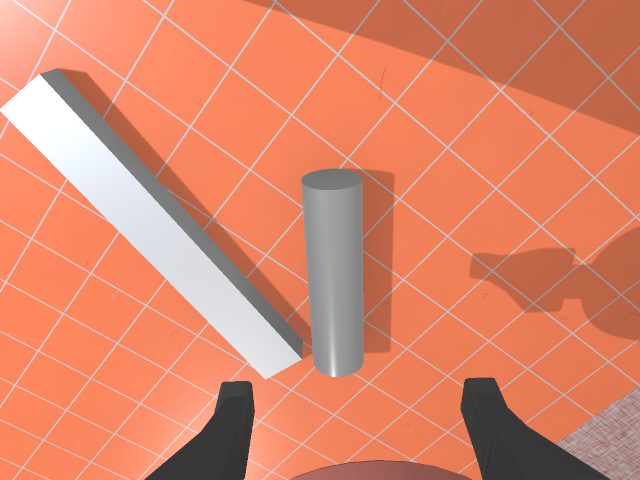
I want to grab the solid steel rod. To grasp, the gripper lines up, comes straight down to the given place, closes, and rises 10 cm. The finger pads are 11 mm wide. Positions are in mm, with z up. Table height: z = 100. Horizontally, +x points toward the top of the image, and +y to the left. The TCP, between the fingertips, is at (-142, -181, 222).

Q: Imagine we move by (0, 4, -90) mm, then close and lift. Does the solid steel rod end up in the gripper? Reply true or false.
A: false

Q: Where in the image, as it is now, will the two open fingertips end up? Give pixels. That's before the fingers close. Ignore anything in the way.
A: (267, 255) and (404, 253)

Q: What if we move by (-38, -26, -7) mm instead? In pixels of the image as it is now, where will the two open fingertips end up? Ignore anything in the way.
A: (336, 461) and (516, 458)

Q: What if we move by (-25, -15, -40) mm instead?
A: (305, 369) and (465, 367)

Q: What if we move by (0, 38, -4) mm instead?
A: (135, 387) and (338, 384)

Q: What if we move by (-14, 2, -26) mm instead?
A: (259, 374) and (434, 371)
